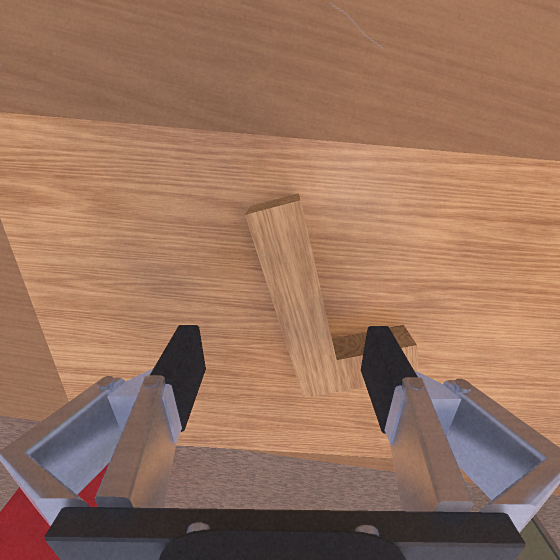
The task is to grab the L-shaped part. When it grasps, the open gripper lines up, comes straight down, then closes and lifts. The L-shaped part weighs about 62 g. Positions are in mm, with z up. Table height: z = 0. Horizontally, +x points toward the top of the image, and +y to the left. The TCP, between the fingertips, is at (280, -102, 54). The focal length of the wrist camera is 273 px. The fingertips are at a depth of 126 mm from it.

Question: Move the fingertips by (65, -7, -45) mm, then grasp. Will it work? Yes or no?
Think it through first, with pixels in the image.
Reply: Open fingertips: (224, 188) and (371, 188)
Their height above the table: 10 mm
Way in: clear.
The fingers overlap it by 11 mm from their tips.
Width at the pads: 28 mm
Once gripped, the pads press on it about 5° from head-on.
Weight: about 62 g
Center of mass: (322, 322), 77 mm horizontally from the middle of where it's gripped
The pads can hold that.
Answer: Yes

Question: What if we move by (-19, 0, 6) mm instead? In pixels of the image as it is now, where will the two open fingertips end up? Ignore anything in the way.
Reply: (204, 387) and (361, 388)

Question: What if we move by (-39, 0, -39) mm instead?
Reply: (226, 355) and (339, 355)

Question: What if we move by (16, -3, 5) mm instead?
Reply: (202, 326) and (379, 327)

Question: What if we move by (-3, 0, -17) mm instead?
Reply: (212, 330) and (354, 331)

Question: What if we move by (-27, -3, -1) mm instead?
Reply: (215, 388) and (361, 390)

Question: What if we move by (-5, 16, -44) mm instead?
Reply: (197, 306) and (317, 306)

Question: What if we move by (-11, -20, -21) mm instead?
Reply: (252, 339) and (387, 339)
